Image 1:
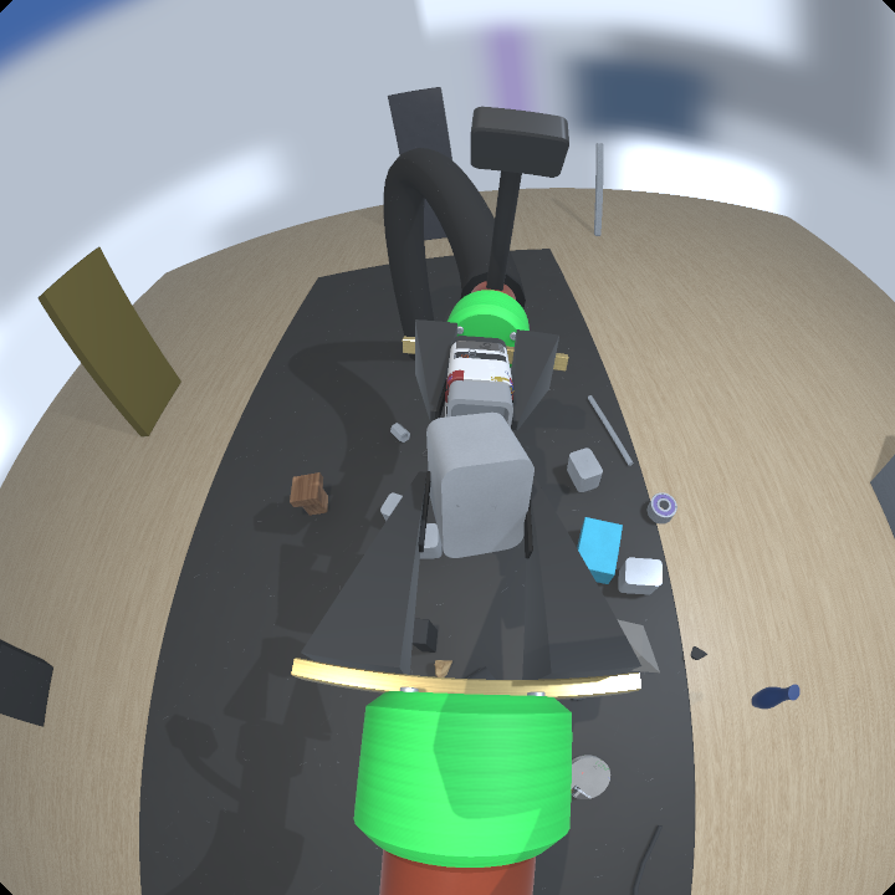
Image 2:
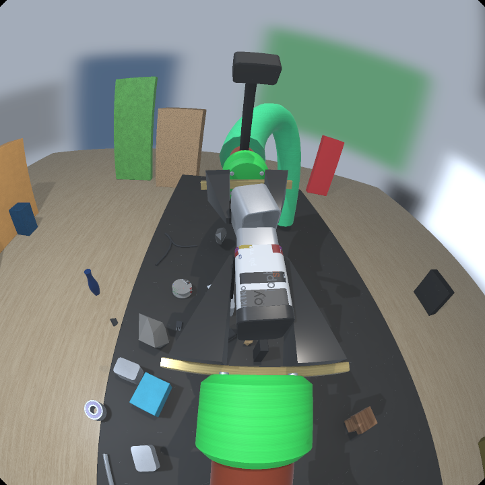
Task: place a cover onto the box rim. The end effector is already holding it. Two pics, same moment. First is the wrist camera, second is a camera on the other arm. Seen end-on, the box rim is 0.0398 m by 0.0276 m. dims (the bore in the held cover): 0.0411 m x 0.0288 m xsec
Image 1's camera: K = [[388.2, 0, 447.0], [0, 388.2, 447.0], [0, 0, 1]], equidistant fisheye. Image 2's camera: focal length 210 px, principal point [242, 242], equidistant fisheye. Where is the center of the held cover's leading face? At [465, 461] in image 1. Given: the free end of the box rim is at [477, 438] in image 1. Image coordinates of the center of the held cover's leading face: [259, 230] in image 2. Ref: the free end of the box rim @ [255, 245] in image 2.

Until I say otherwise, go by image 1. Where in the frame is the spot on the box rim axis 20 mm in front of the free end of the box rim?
[477, 469]
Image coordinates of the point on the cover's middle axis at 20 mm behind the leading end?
[478, 492]
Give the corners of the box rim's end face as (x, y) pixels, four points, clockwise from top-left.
[447, 398], [514, 402], [502, 474], [444, 470]
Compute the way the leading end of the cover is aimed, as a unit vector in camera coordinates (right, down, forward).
[-0.19, -0.55, 0.81]
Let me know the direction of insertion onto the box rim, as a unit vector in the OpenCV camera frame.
[0.06, -0.62, 0.78]
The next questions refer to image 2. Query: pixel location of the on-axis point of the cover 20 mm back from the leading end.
[251, 212]
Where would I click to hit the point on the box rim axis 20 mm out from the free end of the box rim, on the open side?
[253, 226]
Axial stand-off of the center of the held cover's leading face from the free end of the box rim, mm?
15.7 mm
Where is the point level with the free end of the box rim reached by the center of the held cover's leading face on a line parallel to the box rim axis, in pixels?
[261, 245]
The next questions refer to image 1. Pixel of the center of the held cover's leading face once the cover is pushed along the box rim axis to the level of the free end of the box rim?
[466, 437]
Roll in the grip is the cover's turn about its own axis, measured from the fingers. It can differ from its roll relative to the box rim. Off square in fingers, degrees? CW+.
-3°
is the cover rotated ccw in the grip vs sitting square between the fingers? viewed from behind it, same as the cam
yes
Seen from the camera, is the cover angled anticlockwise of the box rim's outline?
Yes
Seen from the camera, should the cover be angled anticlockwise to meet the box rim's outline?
No
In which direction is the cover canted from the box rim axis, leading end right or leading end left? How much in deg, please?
14° left
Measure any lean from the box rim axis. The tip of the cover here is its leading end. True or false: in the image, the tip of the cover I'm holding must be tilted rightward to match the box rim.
True
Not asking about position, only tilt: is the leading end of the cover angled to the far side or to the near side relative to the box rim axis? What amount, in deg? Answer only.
4° to the far side
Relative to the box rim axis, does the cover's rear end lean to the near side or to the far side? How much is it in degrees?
4° to the near side
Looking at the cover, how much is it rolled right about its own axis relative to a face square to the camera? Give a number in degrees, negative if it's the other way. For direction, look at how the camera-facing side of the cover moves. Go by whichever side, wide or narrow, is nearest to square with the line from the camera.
18
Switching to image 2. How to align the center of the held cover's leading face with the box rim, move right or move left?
Left
